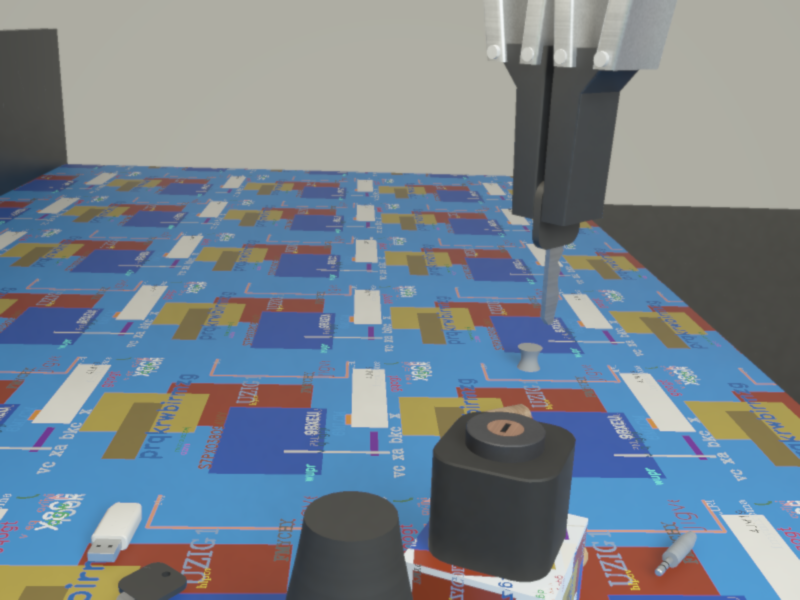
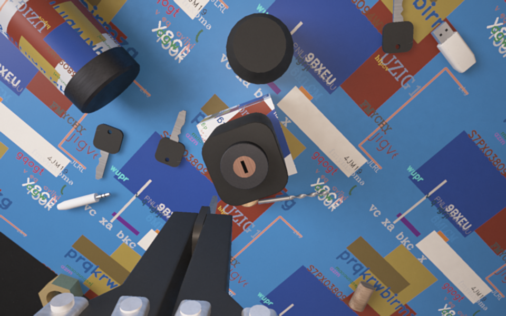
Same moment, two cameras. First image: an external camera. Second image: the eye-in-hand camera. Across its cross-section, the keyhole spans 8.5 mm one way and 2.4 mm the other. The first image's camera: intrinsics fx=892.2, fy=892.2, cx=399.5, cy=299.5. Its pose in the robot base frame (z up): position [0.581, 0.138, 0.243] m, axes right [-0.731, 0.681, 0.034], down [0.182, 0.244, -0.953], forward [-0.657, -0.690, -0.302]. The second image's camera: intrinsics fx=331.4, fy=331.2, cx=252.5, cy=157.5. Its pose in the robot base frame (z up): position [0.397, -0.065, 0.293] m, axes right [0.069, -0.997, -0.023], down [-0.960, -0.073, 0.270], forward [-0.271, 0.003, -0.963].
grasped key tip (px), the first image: x=548, y=323
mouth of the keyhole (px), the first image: x=505, y=427
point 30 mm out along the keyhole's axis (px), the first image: x=511, y=355
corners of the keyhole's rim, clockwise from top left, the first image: x=505, y=423, x=511, y=424, x=505, y=433, x=499, y=431
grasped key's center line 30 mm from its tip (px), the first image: x=555, y=243
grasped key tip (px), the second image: x=215, y=200
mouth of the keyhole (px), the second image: x=244, y=166
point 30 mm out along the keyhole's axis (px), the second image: x=241, y=183
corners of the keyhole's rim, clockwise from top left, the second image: x=240, y=161, x=243, y=160, x=248, y=172, x=244, y=173
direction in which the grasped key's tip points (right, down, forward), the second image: [0.02, -0.27, 0.96]
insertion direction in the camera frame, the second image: [0.02, -0.27, 0.96]
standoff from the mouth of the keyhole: 44.7 mm
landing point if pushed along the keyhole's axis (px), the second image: x=224, y=173
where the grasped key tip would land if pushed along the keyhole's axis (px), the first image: x=538, y=435

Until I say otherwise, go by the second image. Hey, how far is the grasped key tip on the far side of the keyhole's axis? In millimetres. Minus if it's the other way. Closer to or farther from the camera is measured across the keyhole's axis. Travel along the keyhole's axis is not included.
7.1

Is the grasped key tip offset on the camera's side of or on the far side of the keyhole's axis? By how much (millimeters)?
far side, 7.1 mm

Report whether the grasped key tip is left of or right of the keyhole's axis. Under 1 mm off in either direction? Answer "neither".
left

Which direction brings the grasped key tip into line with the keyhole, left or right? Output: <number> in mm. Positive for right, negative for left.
11.0

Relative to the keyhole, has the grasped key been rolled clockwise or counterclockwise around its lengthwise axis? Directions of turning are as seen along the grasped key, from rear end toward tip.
clockwise

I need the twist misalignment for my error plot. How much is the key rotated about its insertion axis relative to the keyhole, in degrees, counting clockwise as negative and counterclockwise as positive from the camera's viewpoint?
-24°
